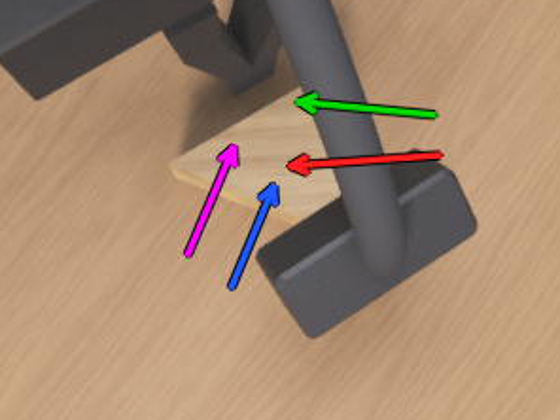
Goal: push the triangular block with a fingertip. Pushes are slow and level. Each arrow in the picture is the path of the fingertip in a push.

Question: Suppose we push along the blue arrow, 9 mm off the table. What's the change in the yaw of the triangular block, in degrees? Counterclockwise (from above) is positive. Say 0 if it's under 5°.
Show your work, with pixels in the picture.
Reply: The push goes from [231, 287] to [273, 186].
In the picture, it goes mostly up.
The center of mass is at [282, 162].
The push's line passes through the center of mass.
Pushing up, through the center of mass, slides it with almost no turn.
Answer: 0
